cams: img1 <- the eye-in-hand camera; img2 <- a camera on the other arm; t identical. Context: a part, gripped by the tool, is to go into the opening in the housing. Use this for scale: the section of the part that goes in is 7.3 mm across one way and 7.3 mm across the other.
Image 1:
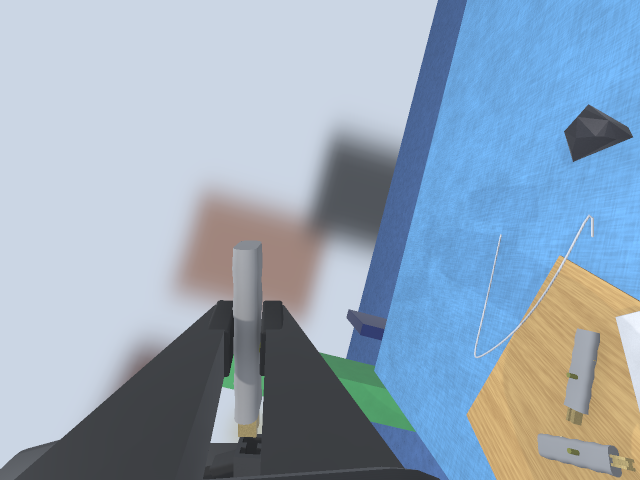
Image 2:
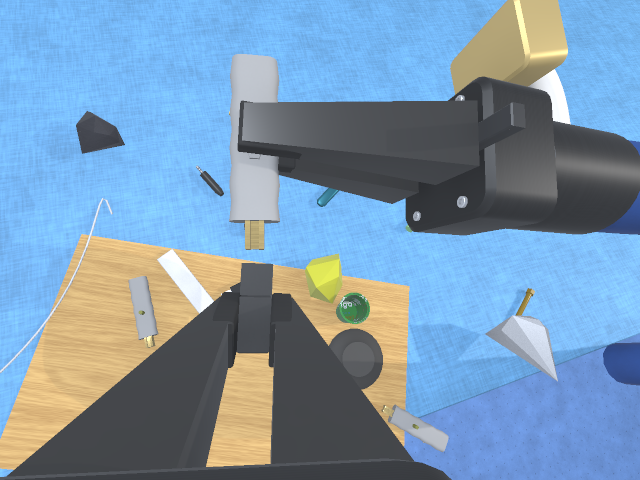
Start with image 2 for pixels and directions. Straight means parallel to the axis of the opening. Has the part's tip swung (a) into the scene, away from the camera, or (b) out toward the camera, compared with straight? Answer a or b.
a

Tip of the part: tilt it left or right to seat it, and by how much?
Left by 3°

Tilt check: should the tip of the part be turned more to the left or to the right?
left

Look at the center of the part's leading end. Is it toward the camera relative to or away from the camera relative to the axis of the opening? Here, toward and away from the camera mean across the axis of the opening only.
toward

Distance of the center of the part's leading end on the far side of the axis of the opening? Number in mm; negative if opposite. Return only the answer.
-1

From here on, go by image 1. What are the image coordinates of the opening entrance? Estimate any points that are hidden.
(251, 445)

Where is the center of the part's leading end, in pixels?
(249, 430)

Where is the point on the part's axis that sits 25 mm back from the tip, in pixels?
(248, 375)

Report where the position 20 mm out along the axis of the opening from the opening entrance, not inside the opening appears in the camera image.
(252, 403)

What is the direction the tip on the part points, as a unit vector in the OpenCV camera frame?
[-0.03, 0.98, 0.18]

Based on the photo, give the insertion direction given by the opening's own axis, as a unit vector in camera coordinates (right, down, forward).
[-0.07, 0.97, 0.22]

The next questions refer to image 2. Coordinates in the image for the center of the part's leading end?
(254, 249)

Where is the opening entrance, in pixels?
(258, 263)

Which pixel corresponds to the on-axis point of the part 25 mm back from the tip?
(254, 187)

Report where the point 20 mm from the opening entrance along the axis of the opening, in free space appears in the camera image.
(260, 214)

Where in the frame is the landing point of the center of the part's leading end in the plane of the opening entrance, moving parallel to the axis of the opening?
(254, 263)

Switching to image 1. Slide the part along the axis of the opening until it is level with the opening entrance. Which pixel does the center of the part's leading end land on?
(248, 442)

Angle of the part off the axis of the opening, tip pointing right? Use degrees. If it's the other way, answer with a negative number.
1
